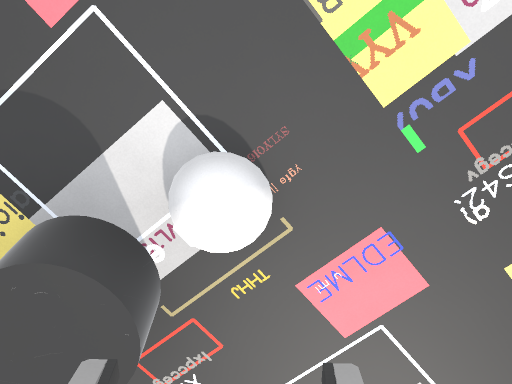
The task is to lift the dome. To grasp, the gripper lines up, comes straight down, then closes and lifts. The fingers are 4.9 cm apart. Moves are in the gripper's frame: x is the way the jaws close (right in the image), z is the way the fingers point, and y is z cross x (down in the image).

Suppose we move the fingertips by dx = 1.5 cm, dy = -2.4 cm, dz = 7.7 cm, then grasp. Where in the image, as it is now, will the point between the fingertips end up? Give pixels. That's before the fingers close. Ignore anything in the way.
(277, 168)

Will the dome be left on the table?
Yes.
